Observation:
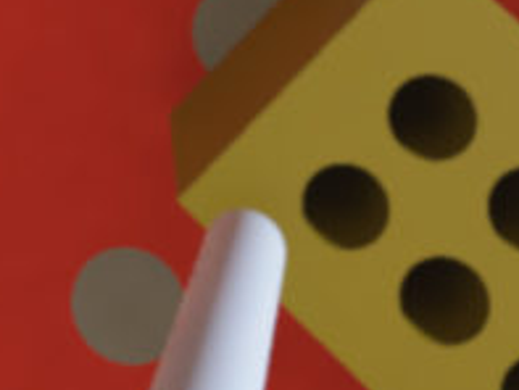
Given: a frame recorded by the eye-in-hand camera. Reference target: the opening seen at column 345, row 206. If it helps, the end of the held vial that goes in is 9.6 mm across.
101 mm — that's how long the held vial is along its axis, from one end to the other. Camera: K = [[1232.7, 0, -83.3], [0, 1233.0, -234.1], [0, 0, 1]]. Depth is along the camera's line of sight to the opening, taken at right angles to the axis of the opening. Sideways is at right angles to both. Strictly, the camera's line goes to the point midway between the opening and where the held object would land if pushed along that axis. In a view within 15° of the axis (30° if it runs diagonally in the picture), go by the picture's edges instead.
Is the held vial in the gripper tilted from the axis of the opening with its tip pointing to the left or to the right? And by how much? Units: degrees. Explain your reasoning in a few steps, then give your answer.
Tip at (245, 245)
30 mm back along its center line: (219, 344)
If it were straight, that would be at (268, 328)
The difference has a component of 51.9 px to the left
At about 9.85 px/mm, that's 51.9 / 9.85 = 5.3 mm
Its back end leans asin(5.3 / 30) = 10° that way, so its tip points to the right
Final answer: 10° right

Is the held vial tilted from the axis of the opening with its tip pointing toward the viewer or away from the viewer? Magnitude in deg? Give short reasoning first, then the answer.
Tip at (245, 245)
30 mm back along its center line: (219, 344)
If it were straight, that would be at (268, 328)
The difference has a component of 0.3 px toward the viewer
At about 10.56 px/mm, that's 0.3 / 10.56 = 0.0 mm
Its back end leans asin(0.0 / 30) = 0° that way
Final answer: 0°
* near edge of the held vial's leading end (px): (231, 212)
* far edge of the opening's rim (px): (364, 247)
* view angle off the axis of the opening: 15°
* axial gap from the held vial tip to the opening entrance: 5.0 mm
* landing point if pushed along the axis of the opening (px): (242, 234)
